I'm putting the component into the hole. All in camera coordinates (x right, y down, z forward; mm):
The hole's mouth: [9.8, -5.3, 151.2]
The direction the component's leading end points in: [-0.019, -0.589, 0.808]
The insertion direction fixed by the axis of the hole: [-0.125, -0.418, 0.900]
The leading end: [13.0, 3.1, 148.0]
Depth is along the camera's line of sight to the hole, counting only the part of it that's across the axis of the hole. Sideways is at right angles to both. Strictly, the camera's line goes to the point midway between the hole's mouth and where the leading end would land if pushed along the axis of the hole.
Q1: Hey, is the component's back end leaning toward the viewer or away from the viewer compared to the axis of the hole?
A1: away
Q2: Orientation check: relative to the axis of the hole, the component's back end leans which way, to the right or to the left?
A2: left
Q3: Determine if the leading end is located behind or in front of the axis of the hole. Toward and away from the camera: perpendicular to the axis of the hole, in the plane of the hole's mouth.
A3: behind
